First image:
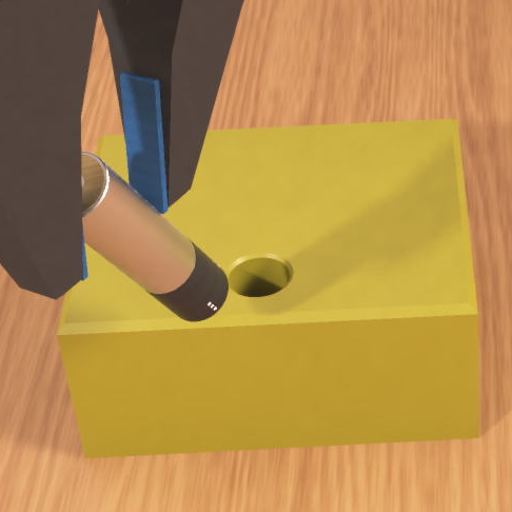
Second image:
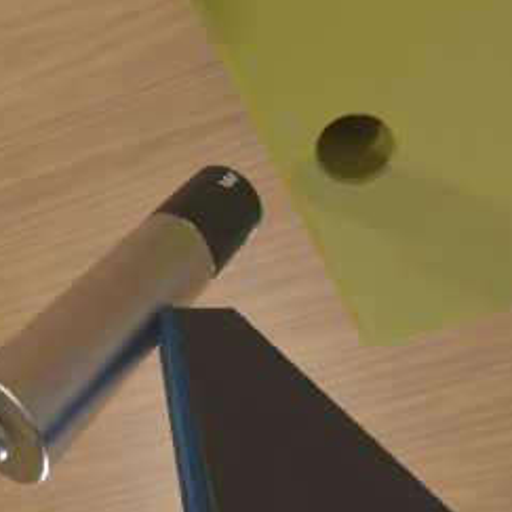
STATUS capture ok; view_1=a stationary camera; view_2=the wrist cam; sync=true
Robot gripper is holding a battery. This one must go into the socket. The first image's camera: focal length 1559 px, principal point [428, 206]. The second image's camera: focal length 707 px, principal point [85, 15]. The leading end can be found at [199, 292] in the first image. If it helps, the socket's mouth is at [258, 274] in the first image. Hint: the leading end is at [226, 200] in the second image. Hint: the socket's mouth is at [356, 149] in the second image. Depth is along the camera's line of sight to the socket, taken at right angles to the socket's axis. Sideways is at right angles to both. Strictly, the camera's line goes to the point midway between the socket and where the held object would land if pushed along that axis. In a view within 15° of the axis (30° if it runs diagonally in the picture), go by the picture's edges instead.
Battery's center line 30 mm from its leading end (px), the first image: [118, 223]
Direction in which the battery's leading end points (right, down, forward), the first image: [0.27, 0.39, 0.88]
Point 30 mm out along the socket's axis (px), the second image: [430, 298]
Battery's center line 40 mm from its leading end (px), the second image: [28, 402]
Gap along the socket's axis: 12.1 mm
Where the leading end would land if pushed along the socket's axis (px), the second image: [219, 151]
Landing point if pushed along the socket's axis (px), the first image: [208, 346]

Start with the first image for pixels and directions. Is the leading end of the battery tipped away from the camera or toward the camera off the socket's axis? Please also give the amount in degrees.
Away, 26°

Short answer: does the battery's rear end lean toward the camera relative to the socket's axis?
Yes

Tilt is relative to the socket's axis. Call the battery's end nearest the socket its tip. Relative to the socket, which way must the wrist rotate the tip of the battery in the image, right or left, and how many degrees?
Left, 19 degrees

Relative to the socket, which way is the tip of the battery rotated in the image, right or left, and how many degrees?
Right, 19 degrees

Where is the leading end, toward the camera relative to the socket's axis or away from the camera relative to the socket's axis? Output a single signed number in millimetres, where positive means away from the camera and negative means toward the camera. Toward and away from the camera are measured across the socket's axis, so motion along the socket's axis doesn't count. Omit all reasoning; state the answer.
-16.9
